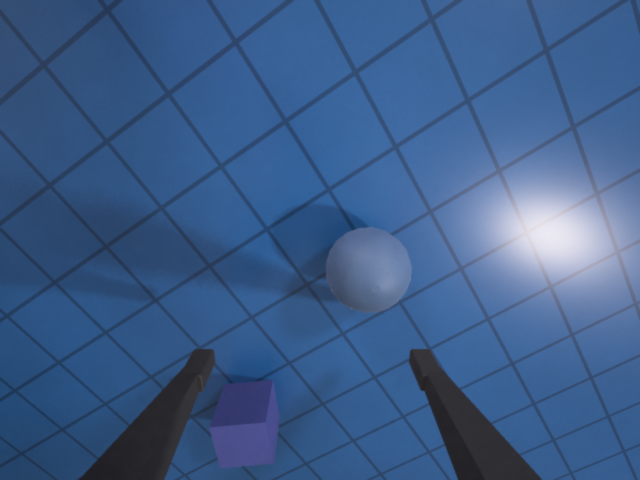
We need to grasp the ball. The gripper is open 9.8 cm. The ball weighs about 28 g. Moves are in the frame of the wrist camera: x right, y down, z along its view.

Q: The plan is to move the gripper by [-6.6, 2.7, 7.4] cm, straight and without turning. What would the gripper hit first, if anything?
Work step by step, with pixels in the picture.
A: Path of the gripper's tip: [312, 356] to [226, 355]
Height above the table: 4.4 cm to -1.9 cm
After 7.2 cm, a finger hits the table at [332, 360].
Answer: The table

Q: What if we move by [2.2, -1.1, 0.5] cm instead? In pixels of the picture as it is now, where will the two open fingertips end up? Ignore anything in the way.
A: [261, 330] and [449, 330]

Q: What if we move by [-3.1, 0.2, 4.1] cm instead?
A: [188, 335] and [342, 335]
